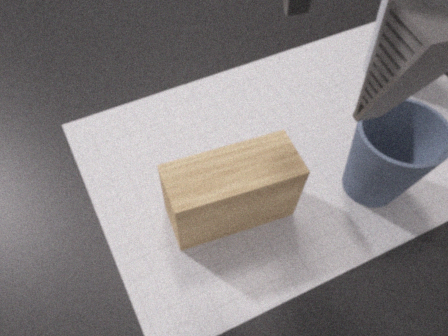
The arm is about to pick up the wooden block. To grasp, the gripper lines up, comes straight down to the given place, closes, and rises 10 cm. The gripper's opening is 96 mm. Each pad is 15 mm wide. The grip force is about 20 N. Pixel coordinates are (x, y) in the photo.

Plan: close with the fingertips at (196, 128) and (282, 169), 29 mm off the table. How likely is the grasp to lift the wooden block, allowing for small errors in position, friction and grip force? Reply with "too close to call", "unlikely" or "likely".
unlikely
